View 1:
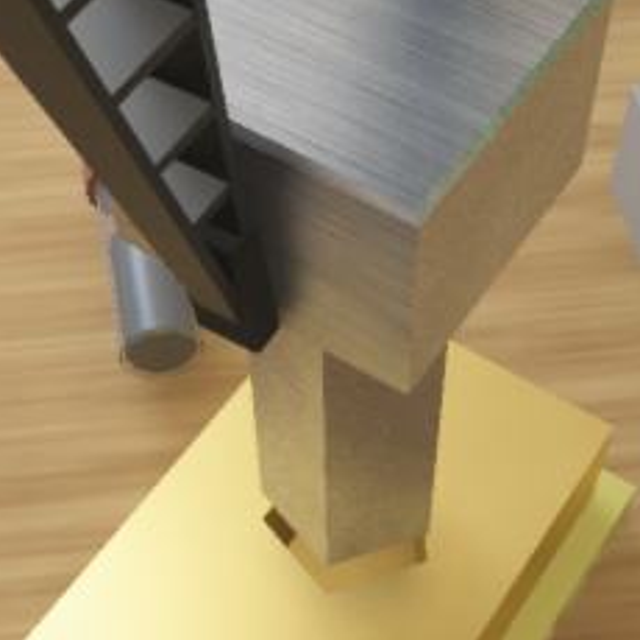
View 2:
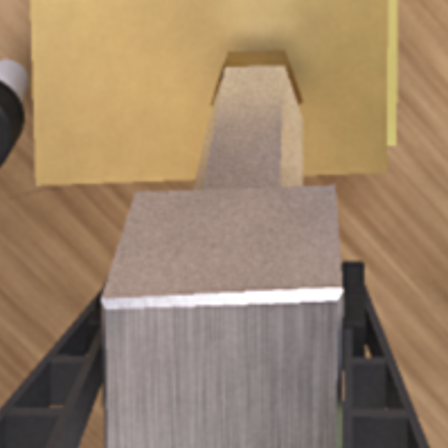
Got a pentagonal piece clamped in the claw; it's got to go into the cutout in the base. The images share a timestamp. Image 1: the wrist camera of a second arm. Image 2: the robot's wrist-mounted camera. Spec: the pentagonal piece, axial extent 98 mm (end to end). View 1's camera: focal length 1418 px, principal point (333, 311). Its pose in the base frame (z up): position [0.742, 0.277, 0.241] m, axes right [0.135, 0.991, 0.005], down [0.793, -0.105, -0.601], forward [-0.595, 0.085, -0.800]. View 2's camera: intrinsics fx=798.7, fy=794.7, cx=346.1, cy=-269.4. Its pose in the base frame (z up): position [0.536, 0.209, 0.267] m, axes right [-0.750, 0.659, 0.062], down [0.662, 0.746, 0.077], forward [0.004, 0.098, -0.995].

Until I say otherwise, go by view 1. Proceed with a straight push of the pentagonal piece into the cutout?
Yes. It's lined up and straight, so guide it straight in.
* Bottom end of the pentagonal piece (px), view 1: (351, 488)
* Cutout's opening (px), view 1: (351, 516)
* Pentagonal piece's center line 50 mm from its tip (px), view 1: (353, 296)
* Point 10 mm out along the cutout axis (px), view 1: (352, 485)
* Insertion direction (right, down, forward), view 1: [-0.01, 0.60, 0.80]
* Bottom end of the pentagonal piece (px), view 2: (255, 105)
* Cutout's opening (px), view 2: (256, 89)
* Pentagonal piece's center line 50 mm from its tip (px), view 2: (243, 221)
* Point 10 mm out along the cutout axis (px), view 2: (255, 107)
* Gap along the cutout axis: 9 mm
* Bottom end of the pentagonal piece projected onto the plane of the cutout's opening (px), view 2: (256, 88)
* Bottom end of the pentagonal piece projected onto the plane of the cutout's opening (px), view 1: (350, 516)
